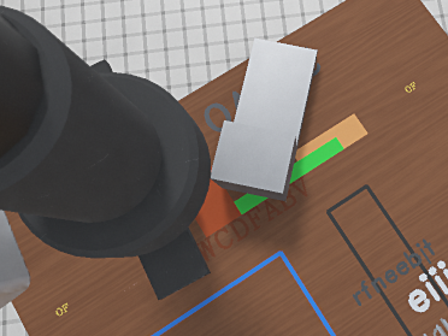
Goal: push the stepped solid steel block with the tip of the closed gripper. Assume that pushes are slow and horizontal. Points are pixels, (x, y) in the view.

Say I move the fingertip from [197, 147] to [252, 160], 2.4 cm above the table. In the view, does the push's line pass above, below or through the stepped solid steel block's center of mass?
Below it

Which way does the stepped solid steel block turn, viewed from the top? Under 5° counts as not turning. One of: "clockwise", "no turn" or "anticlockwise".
anticlockwise
